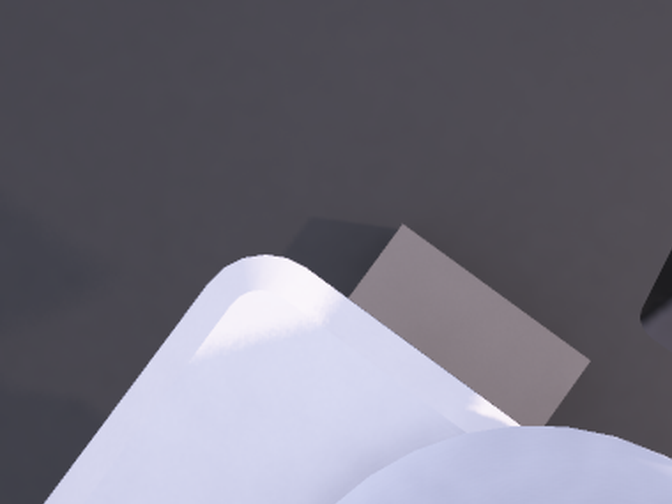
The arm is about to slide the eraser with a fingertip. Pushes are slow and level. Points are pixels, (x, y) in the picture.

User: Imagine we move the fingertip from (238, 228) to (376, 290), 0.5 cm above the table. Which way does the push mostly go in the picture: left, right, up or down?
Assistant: right

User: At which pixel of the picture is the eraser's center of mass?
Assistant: (466, 329)

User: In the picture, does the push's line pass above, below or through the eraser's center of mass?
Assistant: Through it

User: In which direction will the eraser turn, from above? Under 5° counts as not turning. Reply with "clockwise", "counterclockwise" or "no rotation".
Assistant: no rotation
